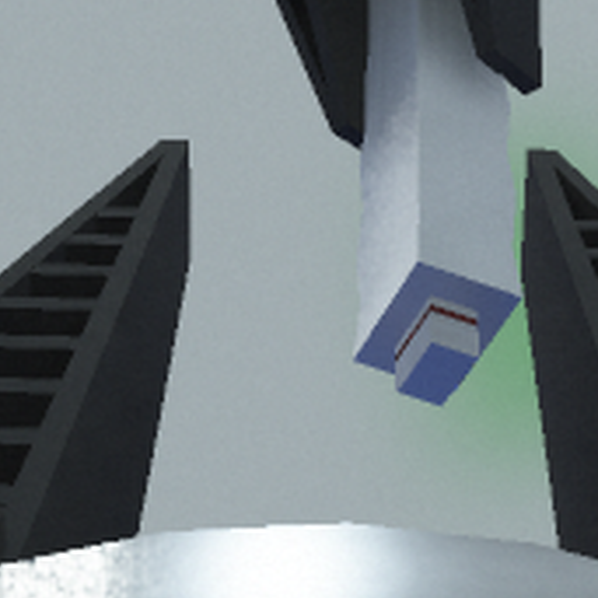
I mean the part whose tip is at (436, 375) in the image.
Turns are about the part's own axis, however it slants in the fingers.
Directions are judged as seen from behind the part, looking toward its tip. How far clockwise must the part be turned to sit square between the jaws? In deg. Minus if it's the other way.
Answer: -31

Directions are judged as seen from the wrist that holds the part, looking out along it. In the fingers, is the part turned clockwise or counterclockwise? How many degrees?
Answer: Clockwise, 31 degrees

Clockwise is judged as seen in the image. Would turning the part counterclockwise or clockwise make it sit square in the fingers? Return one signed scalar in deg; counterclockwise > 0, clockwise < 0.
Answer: -31
